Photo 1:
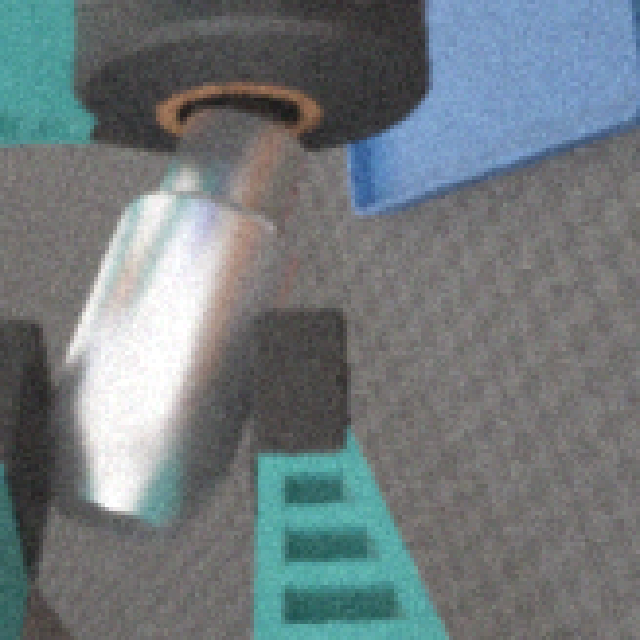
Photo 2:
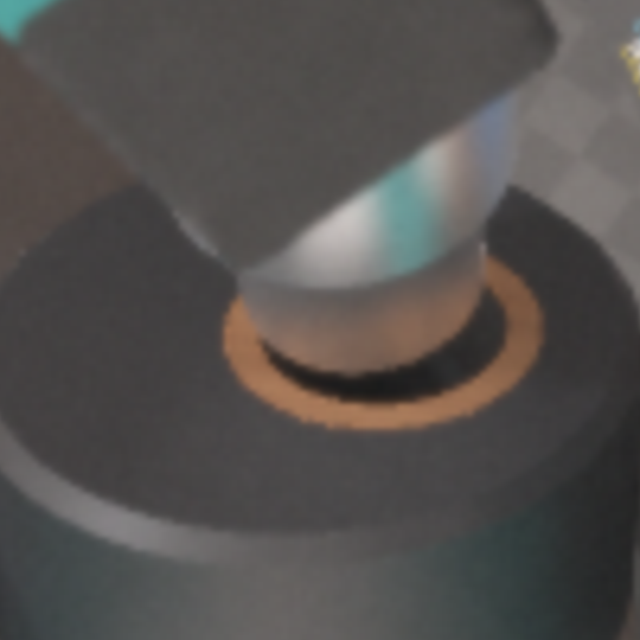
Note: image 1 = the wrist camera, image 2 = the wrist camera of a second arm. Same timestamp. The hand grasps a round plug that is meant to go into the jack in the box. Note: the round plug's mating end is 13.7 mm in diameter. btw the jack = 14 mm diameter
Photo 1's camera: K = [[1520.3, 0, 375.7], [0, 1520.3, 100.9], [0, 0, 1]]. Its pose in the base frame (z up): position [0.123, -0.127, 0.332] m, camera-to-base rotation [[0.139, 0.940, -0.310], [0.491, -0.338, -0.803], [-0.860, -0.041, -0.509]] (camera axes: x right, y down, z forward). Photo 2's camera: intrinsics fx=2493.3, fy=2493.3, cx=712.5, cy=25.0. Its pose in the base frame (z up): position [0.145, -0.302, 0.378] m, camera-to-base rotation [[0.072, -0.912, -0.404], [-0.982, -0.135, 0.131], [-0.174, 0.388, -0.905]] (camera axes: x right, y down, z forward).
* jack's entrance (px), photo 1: [239, 115]
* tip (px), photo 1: [252, 127]
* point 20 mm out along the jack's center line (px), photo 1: [241, 294]
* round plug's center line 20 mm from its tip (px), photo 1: [192, 292]
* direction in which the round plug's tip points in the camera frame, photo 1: [0.27, -0.83, 0.49]
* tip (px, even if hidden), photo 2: [367, 289]
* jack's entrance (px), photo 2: [384, 327]
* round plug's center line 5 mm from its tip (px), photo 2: [358, 238]
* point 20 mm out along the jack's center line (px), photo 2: [379, 22]
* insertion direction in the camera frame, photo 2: [-0.05, 0.86, 0.50]
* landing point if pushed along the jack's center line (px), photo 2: [367, 314]
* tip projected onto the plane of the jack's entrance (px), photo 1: [252, 112]

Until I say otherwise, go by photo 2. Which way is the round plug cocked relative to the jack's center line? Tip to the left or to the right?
right

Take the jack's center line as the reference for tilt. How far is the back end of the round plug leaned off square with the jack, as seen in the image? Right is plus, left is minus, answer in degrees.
-4.9°

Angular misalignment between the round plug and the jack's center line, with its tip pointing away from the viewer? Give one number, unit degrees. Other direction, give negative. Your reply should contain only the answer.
19.3

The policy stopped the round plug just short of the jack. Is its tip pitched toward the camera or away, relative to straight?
Its tip is pitched away from the camera.

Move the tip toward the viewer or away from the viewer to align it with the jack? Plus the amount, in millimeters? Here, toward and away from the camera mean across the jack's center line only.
1.3 mm toward

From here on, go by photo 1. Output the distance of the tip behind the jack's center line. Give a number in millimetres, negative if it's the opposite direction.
-0.8

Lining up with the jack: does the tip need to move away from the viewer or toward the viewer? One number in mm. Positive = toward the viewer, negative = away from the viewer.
-0.8
